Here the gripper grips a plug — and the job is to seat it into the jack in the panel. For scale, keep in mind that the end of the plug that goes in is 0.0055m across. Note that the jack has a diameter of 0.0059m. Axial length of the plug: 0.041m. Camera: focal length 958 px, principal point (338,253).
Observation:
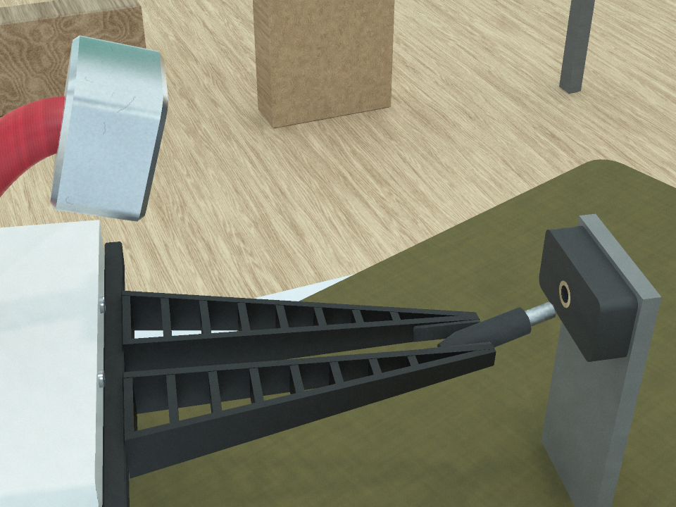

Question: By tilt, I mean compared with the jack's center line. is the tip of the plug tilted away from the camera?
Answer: yes

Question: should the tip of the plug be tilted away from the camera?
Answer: no

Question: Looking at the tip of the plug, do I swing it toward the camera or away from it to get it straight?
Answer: Toward

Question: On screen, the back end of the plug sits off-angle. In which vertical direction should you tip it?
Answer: Up

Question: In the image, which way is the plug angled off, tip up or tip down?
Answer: Tip up

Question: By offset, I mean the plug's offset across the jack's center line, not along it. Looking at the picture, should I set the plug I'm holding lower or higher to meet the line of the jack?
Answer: higher
